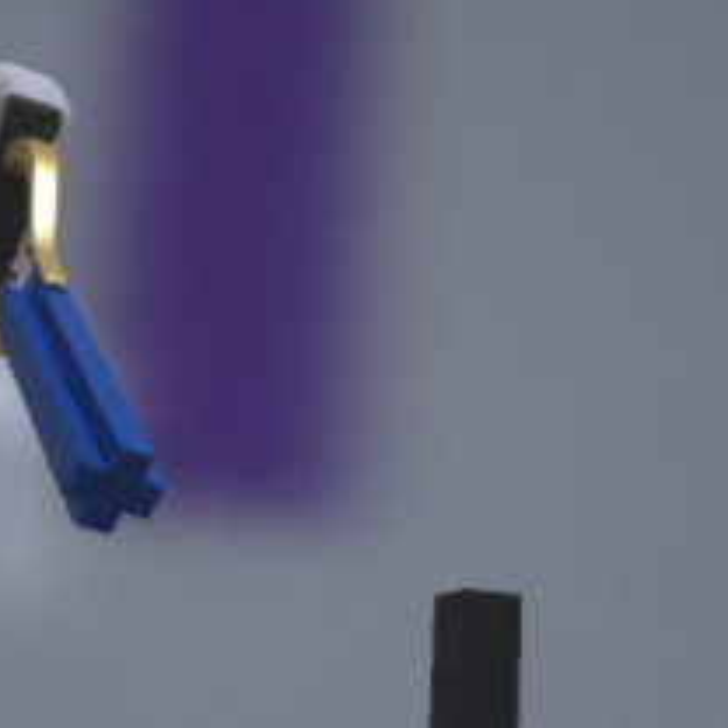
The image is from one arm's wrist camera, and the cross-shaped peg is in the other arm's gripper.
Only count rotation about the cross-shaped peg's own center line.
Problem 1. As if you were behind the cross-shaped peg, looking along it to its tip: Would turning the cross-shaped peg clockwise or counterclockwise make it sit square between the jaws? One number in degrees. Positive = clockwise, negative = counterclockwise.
7
